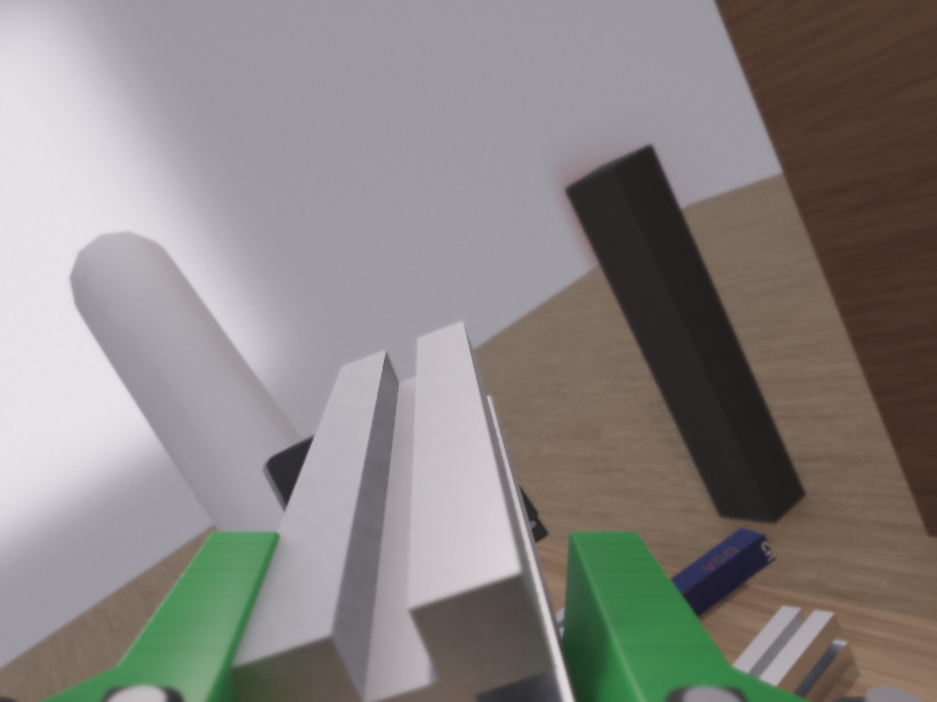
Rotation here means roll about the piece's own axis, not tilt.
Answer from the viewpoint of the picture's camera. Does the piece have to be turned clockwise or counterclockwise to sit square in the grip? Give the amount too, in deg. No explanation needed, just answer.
21° clockwise
